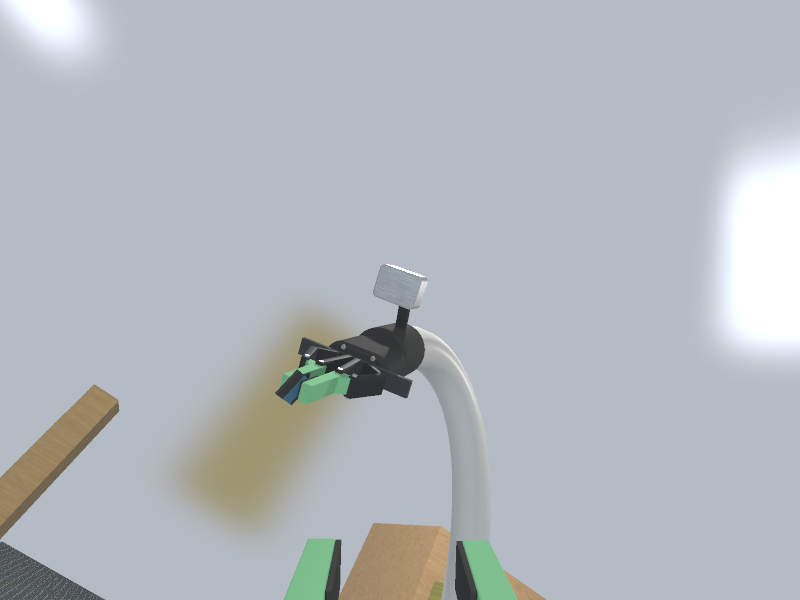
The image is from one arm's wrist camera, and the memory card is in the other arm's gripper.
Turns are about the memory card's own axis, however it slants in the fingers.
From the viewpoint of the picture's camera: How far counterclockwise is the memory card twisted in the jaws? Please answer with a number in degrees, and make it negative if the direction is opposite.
-16

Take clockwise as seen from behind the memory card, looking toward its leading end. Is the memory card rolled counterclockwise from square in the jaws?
Yes

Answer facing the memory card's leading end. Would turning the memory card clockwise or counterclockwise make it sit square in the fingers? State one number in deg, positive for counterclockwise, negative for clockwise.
16
